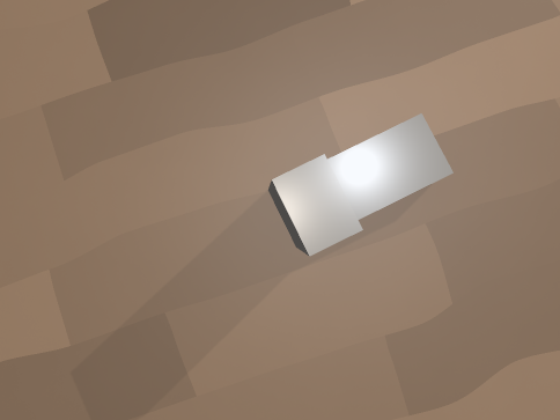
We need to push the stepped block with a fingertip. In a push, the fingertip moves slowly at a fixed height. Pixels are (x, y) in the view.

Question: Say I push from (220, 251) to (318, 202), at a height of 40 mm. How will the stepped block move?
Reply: It slides along with almost no turn.
